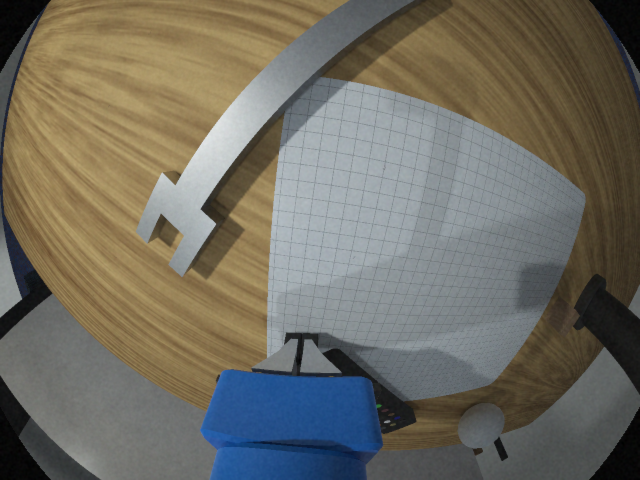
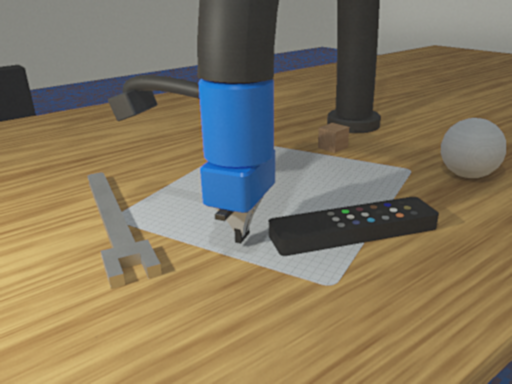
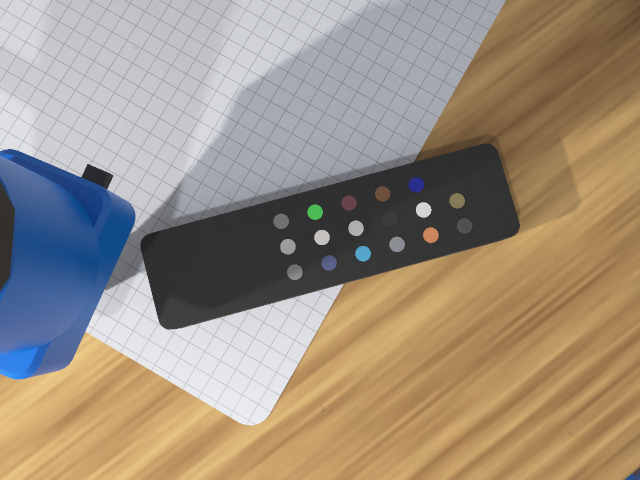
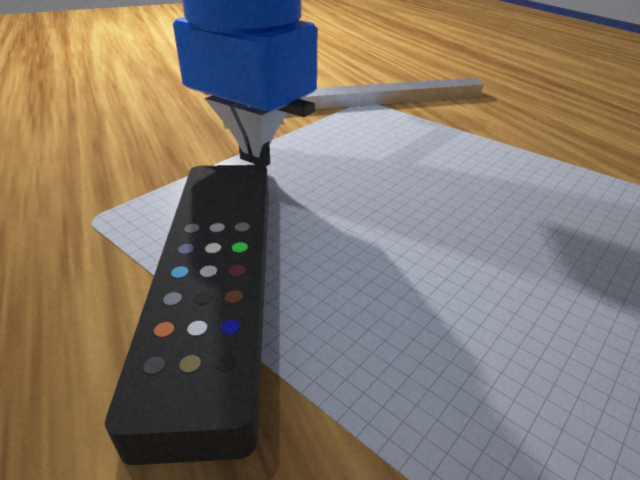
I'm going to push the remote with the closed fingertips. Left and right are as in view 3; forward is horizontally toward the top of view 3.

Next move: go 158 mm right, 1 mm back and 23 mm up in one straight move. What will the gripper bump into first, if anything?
The remote
